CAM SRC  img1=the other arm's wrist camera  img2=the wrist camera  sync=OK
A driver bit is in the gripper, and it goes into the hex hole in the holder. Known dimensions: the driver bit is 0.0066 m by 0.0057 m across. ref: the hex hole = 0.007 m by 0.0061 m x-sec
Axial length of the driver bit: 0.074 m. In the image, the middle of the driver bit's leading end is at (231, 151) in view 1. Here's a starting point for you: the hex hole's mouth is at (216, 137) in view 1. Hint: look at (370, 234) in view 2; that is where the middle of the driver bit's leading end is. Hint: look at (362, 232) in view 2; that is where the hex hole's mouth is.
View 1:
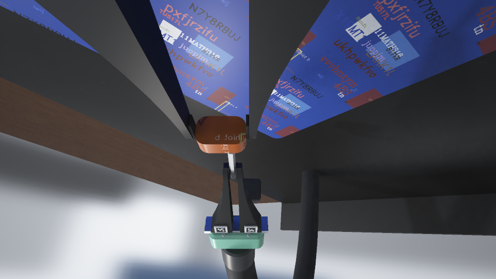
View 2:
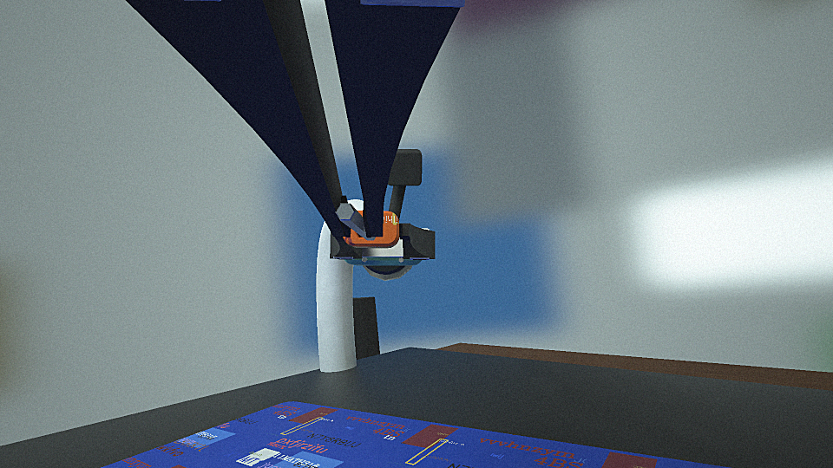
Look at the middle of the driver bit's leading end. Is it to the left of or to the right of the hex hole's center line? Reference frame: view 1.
right
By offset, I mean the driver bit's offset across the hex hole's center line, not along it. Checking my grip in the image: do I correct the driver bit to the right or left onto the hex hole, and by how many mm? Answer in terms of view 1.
Left, 9.4 mm
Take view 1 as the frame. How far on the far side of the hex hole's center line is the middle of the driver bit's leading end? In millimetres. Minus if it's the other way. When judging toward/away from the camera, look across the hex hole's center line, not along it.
3.3
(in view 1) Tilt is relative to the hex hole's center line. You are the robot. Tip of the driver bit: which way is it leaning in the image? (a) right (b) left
a
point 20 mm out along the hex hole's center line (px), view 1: (219, 148)
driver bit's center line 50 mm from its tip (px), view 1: (232, 169)
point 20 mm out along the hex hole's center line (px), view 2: (358, 228)
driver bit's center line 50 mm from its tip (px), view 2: (356, 221)
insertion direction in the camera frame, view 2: [-0.03, 0.08, 1.00]
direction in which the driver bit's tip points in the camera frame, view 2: [0.00, 0.08, 1.00]
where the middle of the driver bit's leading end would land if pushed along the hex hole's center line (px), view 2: (375, 241)
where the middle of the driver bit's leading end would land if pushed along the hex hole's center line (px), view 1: (227, 130)
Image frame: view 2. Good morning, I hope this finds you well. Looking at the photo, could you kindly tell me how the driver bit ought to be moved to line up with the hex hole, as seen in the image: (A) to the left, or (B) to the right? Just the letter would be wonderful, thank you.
A
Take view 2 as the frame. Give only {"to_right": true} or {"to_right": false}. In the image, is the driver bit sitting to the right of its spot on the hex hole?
{"to_right": true}
